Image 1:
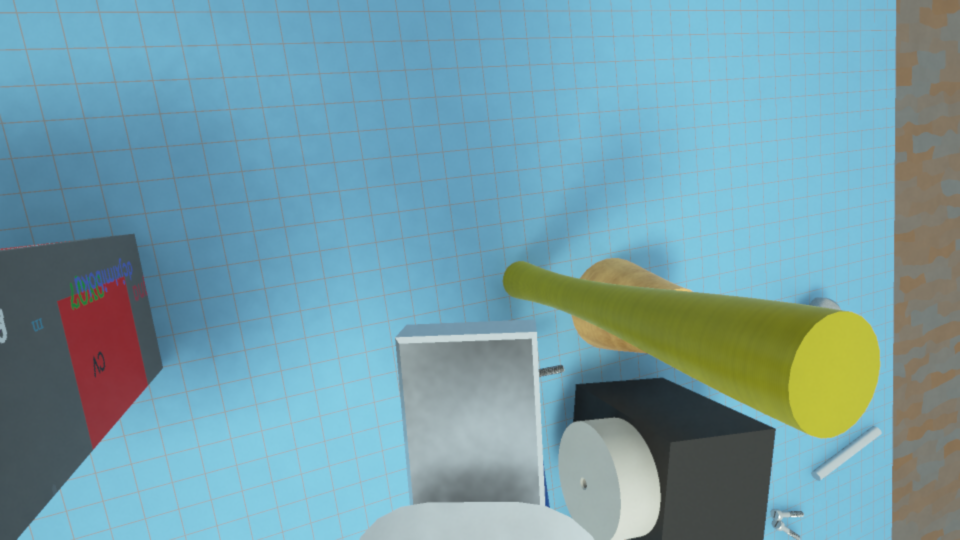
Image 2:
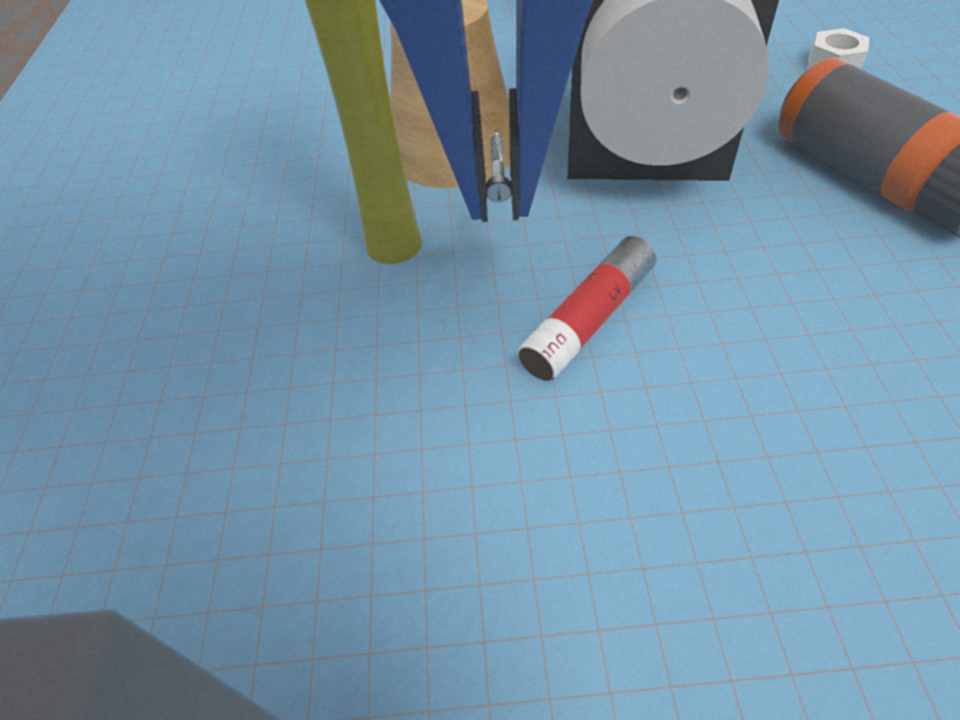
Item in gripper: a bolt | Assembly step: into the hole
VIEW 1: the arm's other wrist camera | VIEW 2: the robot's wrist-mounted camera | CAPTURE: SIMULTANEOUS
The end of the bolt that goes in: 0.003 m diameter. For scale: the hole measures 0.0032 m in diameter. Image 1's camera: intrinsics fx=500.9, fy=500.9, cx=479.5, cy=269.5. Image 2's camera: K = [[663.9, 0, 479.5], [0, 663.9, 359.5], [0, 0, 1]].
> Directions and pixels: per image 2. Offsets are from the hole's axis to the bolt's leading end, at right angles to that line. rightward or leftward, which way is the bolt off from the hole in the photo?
leftward

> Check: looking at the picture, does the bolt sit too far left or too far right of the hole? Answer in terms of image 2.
Too far left

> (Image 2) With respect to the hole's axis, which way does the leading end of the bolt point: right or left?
Left

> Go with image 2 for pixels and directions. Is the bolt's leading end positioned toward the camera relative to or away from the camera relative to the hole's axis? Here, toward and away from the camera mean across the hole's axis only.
Away
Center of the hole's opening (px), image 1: [583, 483]
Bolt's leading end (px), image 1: [562, 368]
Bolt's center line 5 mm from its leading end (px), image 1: [550, 370]
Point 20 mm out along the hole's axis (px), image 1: [535, 491]
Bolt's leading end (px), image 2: [496, 137]
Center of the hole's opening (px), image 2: [680, 95]
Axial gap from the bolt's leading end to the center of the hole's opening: 9 mm
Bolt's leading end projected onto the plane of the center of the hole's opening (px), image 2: [499, 117]
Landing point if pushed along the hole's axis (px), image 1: [583, 367]

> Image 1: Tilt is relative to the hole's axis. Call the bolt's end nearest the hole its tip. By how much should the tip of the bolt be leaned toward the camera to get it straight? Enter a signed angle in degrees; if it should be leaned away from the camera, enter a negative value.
-2.7°

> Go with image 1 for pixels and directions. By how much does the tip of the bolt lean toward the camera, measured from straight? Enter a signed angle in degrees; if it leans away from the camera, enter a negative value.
2.7°
